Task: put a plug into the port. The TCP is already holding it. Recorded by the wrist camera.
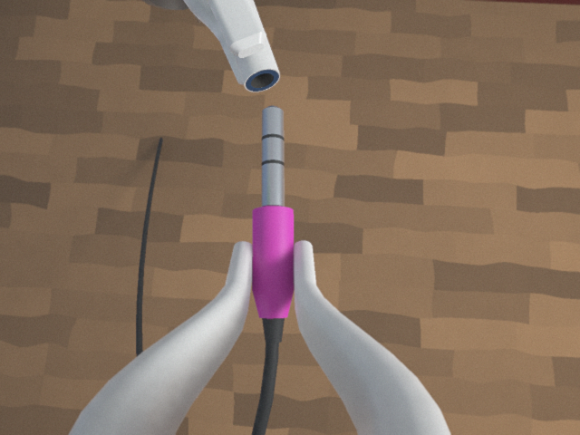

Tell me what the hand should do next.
Swing the plug's tail end 17.5° to the right and 3.0° further from the camera, pivoting on its tip. Then push it straight in.

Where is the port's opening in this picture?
(262, 80)

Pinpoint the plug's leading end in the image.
(272, 109)

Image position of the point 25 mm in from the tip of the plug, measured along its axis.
(272, 193)

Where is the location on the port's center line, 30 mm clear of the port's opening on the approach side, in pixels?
(295, 174)

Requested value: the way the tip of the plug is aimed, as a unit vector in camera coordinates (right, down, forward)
[-0.01, -0.98, 0.20]

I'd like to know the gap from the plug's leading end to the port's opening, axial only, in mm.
9.4

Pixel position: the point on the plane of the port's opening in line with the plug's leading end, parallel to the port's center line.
(262, 81)
